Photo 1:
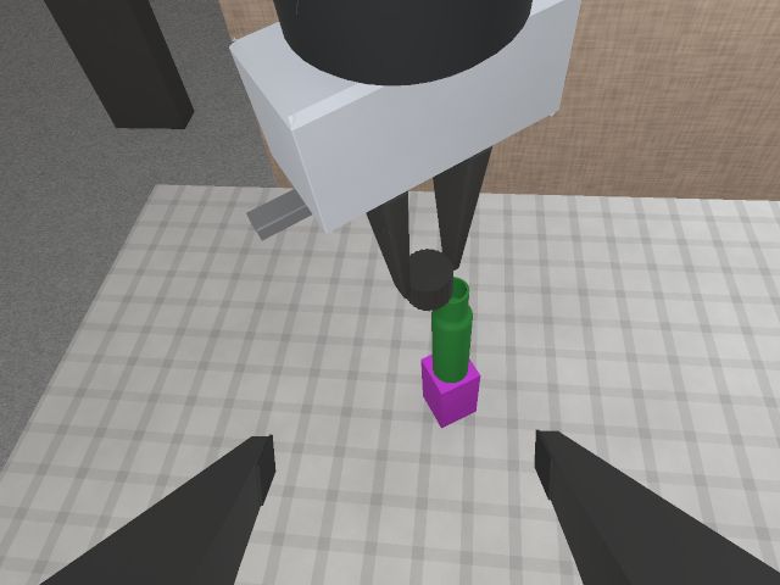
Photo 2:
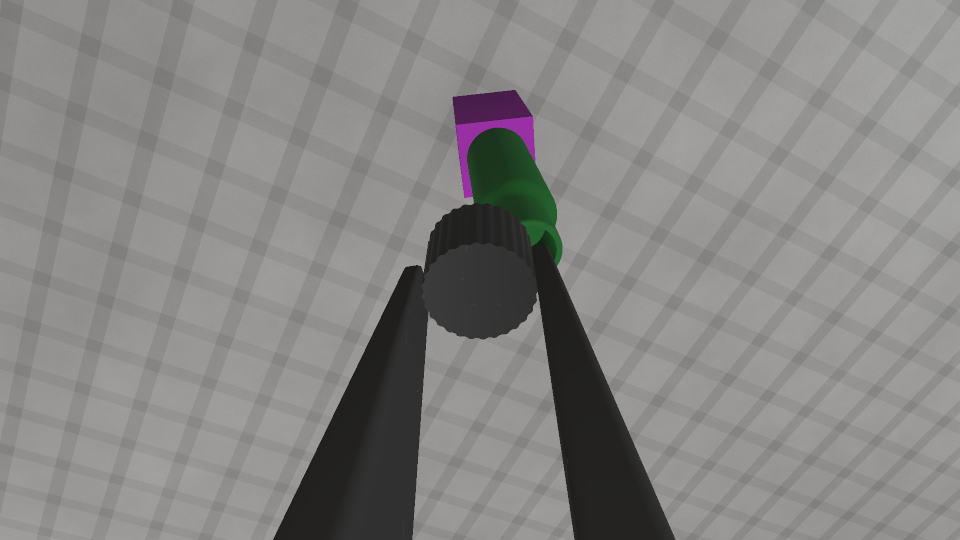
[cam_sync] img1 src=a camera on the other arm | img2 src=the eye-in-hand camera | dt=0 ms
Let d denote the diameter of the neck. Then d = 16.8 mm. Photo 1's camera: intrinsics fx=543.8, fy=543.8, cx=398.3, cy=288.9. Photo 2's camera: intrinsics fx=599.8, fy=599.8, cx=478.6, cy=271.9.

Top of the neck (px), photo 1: (452, 289)
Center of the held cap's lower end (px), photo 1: (428, 289)
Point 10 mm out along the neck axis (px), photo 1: (453, 277)
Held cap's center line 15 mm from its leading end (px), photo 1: (427, 273)
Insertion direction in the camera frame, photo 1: [0.06, 0.60, 0.80]
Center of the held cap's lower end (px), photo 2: (479, 249)
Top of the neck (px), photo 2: (528, 252)
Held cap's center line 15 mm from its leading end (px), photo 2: (479, 284)
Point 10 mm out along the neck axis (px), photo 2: (534, 270)
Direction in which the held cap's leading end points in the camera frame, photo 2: [0.00, -0.53, 0.85]
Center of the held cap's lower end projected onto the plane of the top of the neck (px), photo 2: (478, 244)
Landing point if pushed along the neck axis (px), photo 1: (428, 293)
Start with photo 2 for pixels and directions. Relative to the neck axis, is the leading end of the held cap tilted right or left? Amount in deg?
Right, 4.8°
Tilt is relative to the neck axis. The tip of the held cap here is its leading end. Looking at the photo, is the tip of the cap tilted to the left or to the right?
To the right.
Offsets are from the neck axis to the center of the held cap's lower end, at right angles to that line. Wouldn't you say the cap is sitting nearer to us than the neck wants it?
Yes
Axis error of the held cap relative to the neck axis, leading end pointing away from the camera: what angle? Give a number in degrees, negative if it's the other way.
-4.1
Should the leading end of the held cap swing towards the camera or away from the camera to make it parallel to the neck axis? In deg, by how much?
Away, 4.1°
